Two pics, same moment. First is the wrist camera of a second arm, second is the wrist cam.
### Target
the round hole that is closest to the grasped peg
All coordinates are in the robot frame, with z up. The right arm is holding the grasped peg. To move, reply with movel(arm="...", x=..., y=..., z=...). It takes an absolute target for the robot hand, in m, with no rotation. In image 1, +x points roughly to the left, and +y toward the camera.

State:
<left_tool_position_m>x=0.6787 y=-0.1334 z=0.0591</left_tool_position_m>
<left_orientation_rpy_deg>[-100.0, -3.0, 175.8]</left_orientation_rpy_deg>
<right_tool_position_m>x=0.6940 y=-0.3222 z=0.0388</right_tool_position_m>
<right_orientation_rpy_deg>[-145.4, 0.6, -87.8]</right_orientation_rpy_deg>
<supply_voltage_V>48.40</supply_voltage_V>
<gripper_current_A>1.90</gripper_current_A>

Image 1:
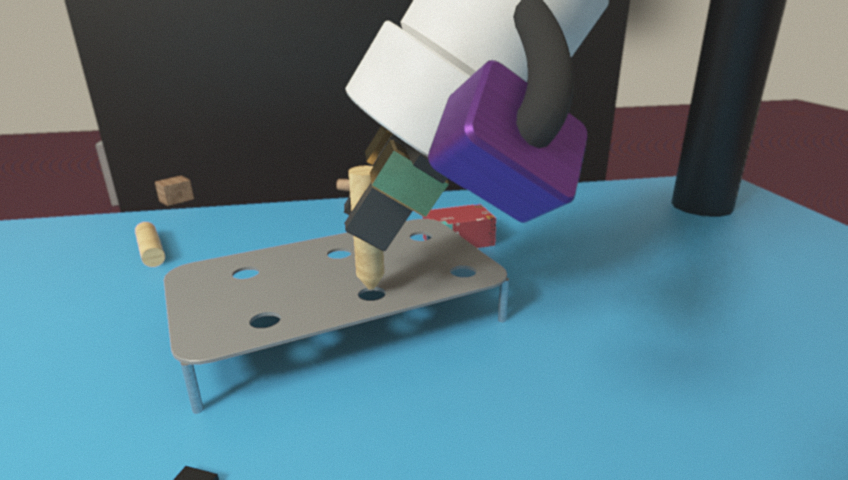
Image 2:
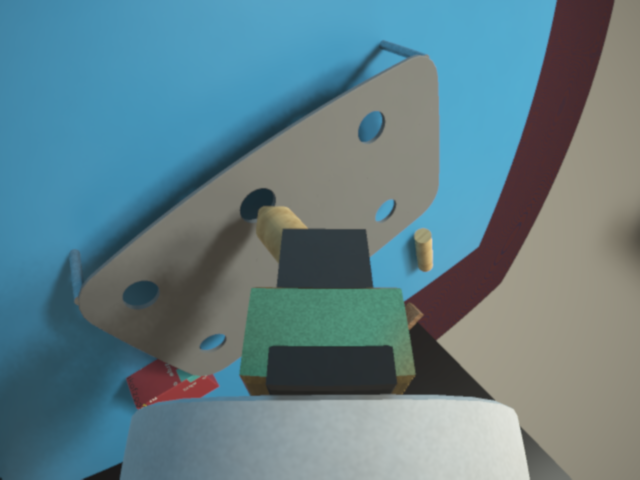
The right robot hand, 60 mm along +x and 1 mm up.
movel(arm="right", x=0.7540, y=-0.3222, z=0.0398)
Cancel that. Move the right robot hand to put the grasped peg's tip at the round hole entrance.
movel(arm="right", x=0.6939, y=-0.3222, z=0.0352)
